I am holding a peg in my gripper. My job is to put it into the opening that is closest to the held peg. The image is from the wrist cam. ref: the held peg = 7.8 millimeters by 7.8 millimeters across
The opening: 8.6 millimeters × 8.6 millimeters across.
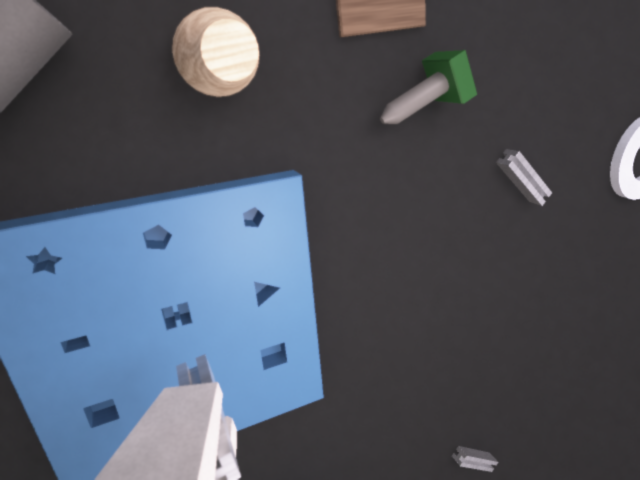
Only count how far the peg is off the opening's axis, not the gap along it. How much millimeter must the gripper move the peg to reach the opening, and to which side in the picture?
2.1 mm to the left
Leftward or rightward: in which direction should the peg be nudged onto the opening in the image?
Leftward
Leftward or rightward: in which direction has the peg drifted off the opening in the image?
Rightward
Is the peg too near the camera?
Yes
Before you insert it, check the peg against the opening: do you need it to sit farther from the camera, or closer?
Farther
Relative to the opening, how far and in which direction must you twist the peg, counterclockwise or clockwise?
Twist it 6° clockwise.
